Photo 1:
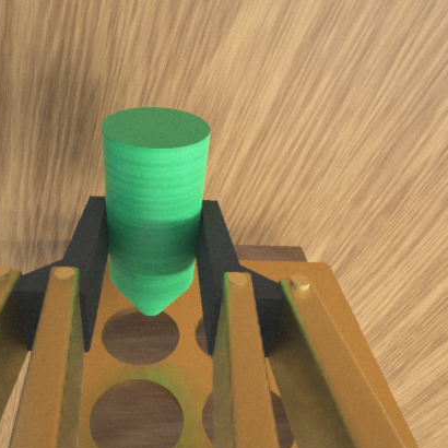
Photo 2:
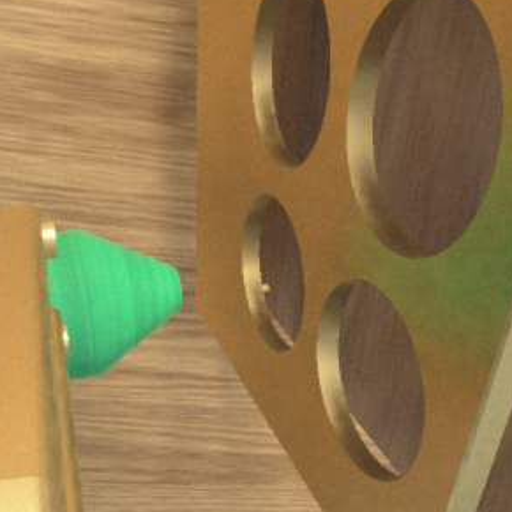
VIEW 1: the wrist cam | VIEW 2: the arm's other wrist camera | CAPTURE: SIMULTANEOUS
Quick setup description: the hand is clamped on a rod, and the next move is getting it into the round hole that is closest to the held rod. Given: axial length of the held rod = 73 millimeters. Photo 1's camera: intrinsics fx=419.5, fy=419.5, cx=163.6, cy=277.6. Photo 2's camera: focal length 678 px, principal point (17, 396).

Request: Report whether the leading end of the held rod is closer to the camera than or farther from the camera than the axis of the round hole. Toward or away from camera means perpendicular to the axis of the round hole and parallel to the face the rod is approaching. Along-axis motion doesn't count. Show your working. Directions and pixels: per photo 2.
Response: Photo 2: leading end at (175, 288), round hole at (269, 274)
Photo 1: leading end at (150, 307), round hole at (140, 333)
Let g be the gap along the axis, d the offset away from photo 2's camera, and s the offset downward in photo 2
s ≈ -0.5 mm
In photo 2 it looks 18.5 mm out along the axis: 0.94 g + 0.35 d = 18.5
In photo 1 it looks 3.8 mm across the axis (right is positive): -0.46 d - 0.89 s = 3.8
Solving: g = 22.4 mm, d = -7.3 mm
Final answer: Closer

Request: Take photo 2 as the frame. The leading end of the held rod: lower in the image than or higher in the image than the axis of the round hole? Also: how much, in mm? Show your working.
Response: Leading end at (175, 288), round hole at (269, 274)
Gap along the axis ≈ 22.4 mm
Pushed straight in, it lands at (282, 270)
Its miss has a component of 2.2 px up in the image
Scale that way ≈ 4.72 px/mm
Offset = 2.2 / 4.72 = 0.5 mm
Final answer: 0.5 mm higher
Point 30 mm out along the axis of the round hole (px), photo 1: (141, 282)
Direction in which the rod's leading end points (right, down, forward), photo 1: [-0.04, 0.75, 0.65]
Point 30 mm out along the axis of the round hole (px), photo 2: (134, 297)
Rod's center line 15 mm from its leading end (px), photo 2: (104, 300)
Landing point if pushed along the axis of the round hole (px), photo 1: (149, 344)

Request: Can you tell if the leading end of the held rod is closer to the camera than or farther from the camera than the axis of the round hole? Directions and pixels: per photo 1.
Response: Closer

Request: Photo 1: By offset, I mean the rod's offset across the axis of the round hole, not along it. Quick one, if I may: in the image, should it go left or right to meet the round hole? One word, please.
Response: left

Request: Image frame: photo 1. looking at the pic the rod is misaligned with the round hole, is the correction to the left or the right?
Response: to the left
